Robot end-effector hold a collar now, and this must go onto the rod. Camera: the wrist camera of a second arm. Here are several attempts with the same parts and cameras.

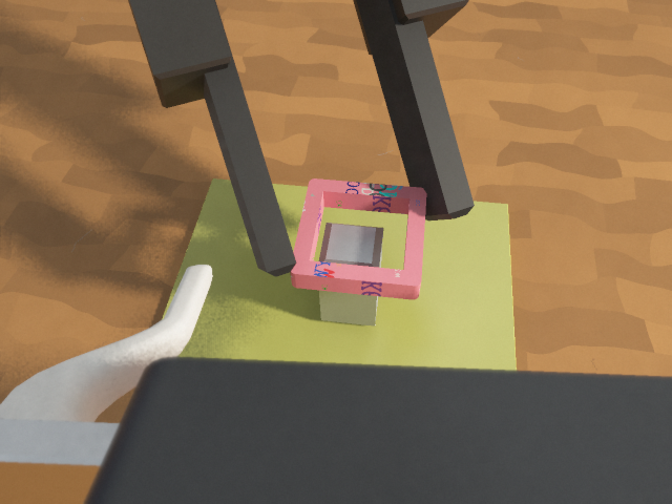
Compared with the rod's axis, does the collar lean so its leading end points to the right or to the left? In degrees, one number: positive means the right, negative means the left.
0
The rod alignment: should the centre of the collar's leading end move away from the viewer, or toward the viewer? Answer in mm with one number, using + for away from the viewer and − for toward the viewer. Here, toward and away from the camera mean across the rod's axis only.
0.5
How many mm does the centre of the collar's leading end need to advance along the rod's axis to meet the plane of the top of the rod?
0.3 mm

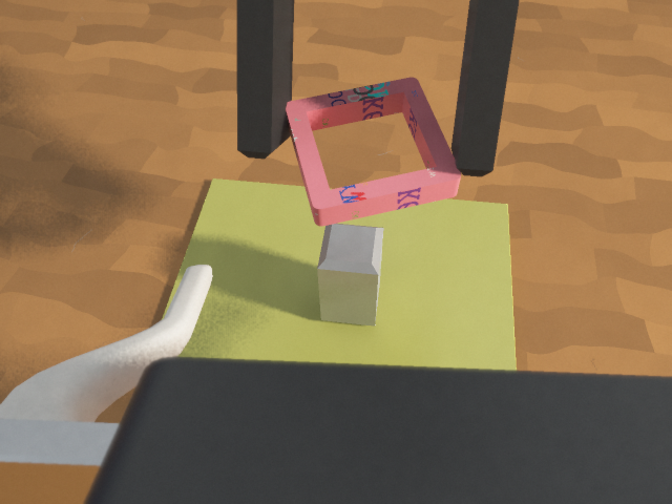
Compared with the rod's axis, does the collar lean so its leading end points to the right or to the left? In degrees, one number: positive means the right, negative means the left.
1
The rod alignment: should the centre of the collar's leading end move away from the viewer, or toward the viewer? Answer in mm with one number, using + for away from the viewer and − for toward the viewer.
-2.4
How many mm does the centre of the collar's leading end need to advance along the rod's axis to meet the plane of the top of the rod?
28.9 mm

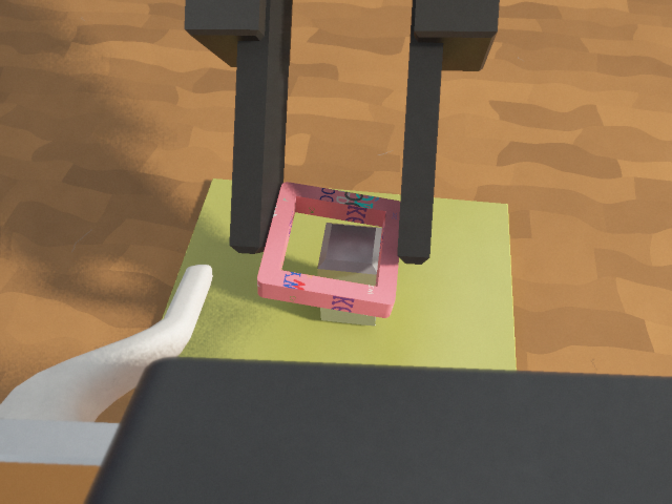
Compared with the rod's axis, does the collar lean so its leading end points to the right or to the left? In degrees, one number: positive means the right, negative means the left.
-7
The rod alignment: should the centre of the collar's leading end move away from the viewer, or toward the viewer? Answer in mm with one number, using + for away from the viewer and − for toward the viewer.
7.3
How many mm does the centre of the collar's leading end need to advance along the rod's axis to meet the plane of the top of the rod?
4.6 mm

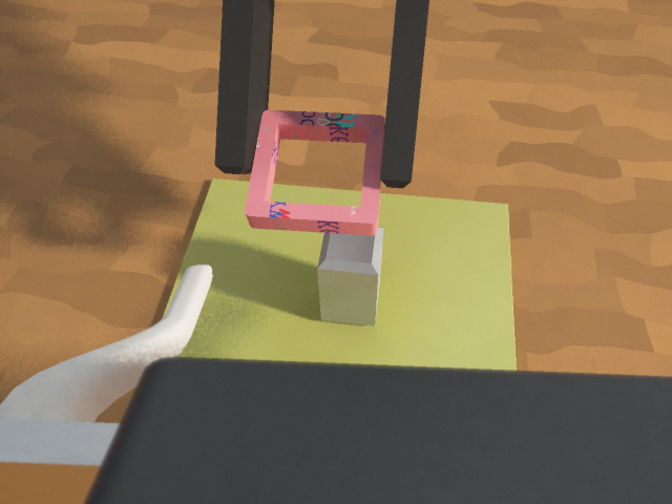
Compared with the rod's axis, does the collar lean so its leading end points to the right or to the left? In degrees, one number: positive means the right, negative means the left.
2
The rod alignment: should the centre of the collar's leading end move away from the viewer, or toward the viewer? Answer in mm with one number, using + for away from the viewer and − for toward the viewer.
-10.9
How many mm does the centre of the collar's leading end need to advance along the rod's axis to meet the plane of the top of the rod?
13.9 mm

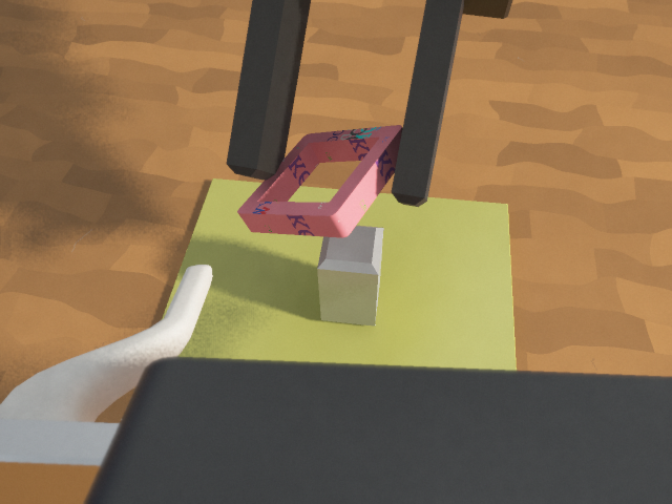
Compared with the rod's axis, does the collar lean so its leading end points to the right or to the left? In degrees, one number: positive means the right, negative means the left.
24
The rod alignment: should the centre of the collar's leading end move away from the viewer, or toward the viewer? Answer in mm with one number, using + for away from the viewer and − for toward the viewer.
-1.7
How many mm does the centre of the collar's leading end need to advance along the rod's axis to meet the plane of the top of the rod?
18.7 mm

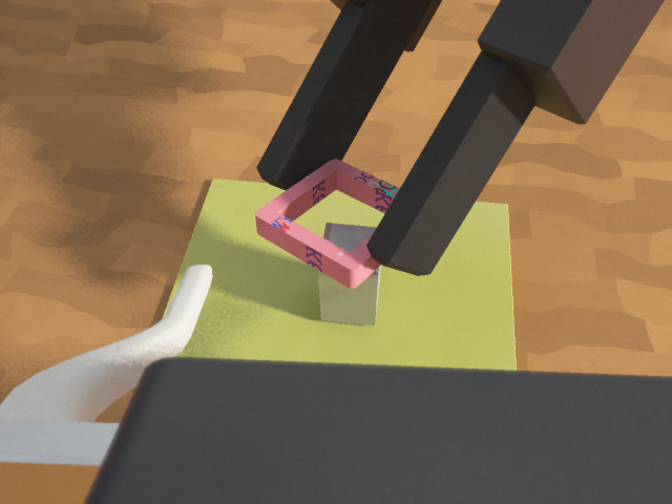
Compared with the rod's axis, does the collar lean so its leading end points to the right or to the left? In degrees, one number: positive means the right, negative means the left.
-1
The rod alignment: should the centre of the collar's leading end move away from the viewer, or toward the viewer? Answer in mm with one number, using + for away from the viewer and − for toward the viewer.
-0.5
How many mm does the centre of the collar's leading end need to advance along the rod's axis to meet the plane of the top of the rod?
5.7 mm

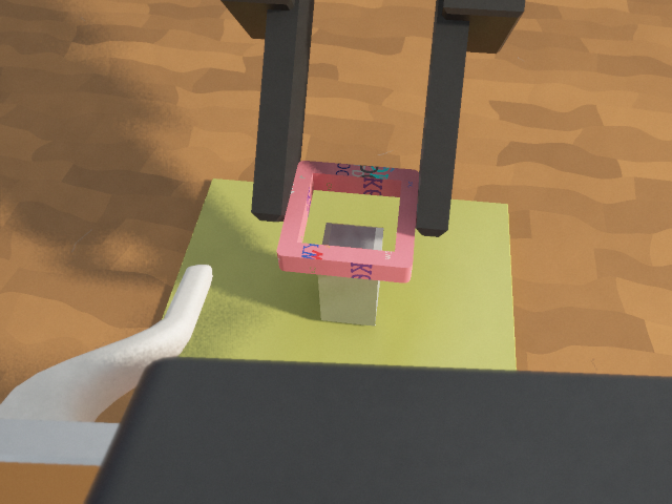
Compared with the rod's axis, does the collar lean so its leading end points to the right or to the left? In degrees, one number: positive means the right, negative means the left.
0
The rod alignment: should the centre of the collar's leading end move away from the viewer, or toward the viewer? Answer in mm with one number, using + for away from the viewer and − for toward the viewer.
0.0
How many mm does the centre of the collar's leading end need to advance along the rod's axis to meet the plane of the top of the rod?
6.8 mm

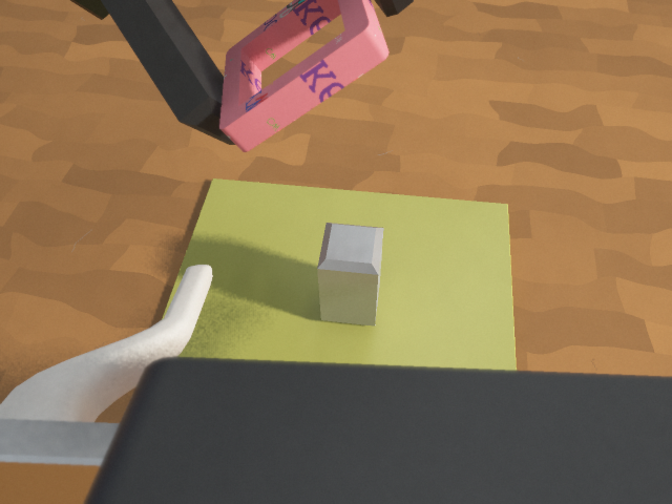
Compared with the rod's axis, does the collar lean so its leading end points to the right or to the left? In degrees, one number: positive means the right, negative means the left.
33
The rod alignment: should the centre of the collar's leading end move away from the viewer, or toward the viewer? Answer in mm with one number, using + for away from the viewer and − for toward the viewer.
-1.4
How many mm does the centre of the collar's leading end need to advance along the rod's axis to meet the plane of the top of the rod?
54.5 mm
